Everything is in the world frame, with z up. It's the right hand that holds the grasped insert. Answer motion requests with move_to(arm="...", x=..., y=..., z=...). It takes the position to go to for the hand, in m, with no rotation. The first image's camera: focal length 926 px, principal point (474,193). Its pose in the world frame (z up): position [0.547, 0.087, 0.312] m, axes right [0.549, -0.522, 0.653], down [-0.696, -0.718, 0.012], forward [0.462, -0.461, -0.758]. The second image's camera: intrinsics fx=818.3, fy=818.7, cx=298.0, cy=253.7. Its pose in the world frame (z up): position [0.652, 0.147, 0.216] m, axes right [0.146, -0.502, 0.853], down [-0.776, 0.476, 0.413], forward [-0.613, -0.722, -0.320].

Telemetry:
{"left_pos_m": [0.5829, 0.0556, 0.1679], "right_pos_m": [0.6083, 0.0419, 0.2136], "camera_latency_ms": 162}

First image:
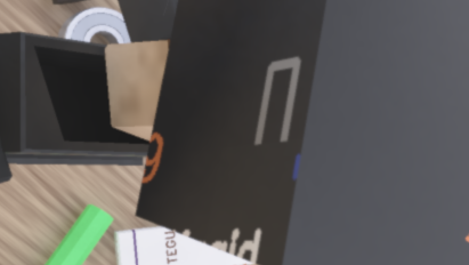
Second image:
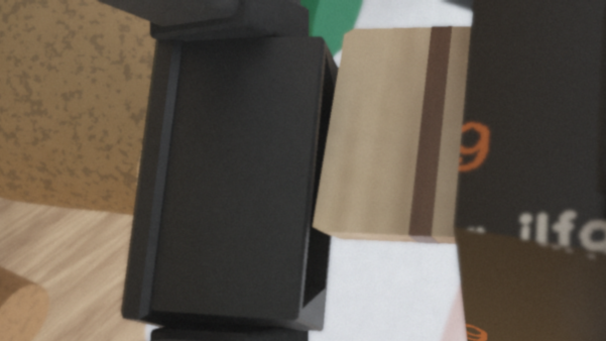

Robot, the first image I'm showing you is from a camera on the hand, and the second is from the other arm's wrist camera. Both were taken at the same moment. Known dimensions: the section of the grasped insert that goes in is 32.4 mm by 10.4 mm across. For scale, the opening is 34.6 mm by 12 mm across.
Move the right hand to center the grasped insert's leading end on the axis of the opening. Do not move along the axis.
move_to(arm="right", x=0.6049, y=0.0476, z=0.2163)
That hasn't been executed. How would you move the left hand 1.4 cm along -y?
move_to(arm="left", x=0.5829, y=0.0416, z=0.1679)
